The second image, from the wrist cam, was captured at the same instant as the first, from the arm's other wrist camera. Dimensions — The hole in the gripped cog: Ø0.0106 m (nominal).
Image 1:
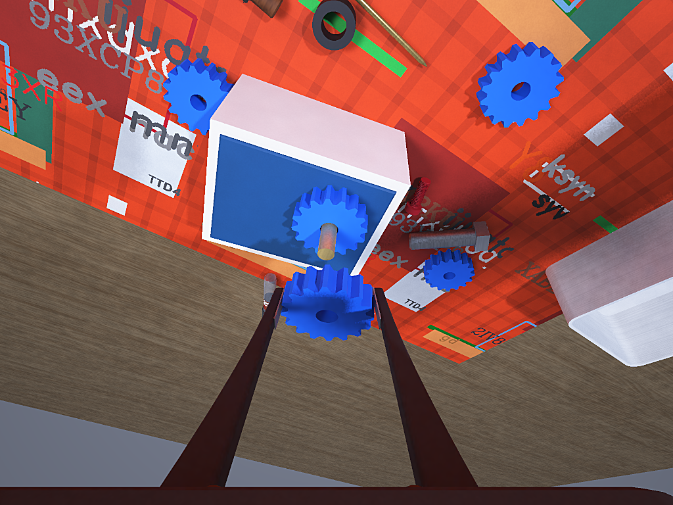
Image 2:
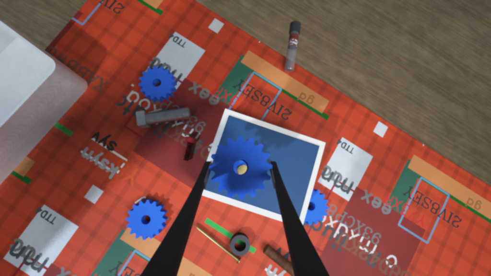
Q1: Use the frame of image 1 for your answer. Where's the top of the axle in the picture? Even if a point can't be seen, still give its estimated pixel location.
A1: (325, 254)
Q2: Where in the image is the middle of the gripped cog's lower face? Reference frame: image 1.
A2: (329, 294)
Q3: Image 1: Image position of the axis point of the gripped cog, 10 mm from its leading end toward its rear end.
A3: (327, 311)
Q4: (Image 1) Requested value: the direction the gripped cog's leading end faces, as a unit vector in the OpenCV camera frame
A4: [0.08, -0.71, 0.70]
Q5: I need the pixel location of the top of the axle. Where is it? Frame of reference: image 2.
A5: (243, 170)
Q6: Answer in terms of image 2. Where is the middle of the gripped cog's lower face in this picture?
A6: (240, 167)
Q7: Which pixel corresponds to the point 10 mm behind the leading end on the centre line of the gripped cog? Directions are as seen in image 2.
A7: (240, 167)
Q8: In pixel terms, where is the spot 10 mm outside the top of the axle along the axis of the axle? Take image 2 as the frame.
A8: (244, 170)
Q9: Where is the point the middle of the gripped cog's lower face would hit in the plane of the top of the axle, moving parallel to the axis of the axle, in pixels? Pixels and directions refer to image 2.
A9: (238, 167)
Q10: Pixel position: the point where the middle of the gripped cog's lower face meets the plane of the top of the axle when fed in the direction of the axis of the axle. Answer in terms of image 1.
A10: (333, 257)
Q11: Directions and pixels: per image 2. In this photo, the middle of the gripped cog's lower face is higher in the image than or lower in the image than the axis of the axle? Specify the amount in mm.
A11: Higher, 2.1 mm
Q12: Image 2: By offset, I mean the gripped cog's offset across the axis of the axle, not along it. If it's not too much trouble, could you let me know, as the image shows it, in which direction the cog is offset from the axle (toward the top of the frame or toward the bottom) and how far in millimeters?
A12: Toward the top of the frame, 2.1 mm
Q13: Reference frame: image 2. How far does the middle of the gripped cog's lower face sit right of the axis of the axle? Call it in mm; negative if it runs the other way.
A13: -4.2
